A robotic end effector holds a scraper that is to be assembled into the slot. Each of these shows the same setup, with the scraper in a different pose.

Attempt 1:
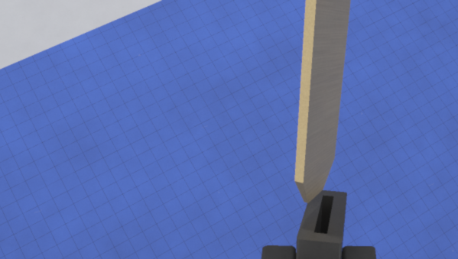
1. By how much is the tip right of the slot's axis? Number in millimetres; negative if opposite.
-3.3
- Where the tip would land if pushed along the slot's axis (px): (313,210)
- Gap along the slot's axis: 4.6 mm

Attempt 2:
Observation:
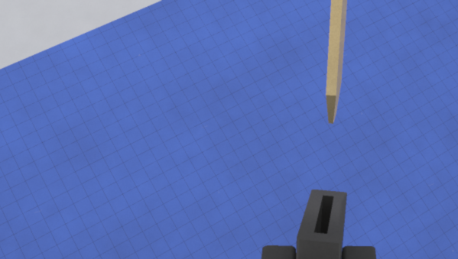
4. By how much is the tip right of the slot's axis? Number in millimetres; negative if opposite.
+0.4
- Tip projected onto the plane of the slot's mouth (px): (326,207)
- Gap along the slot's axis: 25.9 mm

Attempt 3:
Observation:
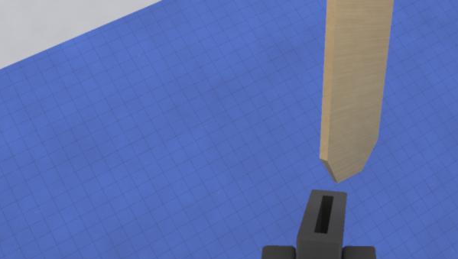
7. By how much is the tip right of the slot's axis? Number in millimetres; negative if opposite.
+5.7
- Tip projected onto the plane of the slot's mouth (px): (345,215)
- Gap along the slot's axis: 11.8 mm

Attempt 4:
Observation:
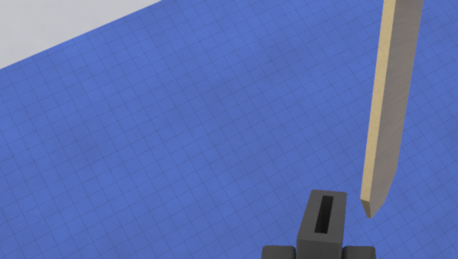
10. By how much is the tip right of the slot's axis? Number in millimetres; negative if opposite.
+14.0
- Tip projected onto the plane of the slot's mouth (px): (375,217)
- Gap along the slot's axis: 2.4 mm

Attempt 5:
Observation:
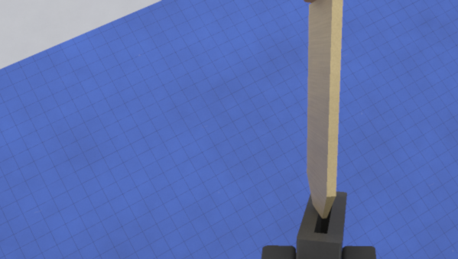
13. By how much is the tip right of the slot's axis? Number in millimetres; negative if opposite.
-1.6
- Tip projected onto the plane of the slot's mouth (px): (319,214)
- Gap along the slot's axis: 1.0 mm

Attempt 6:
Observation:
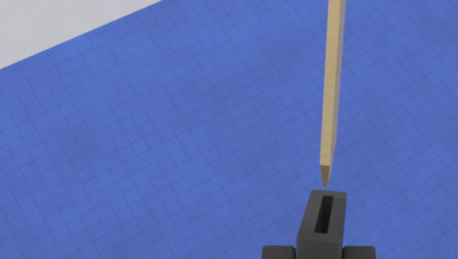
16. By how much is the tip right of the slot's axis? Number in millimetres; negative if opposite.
0.0
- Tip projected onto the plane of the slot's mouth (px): (324,212)
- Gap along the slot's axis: 10.1 mm

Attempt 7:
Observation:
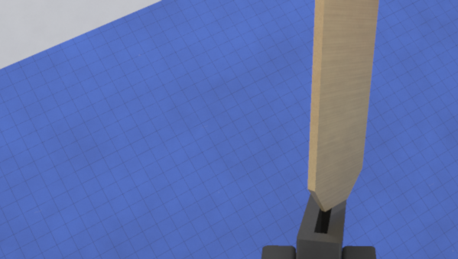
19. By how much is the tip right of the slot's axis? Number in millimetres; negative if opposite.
+2.6
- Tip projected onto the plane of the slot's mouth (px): (334,213)
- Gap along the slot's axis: 3.0 mm

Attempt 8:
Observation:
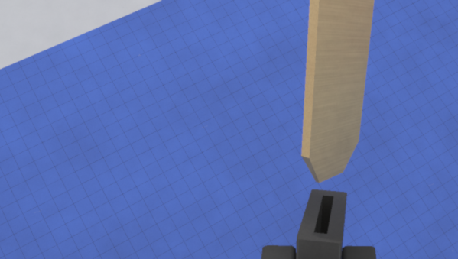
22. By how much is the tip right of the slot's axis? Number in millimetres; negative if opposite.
+0.7
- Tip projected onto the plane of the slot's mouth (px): (327,217)
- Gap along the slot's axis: 11.9 mm
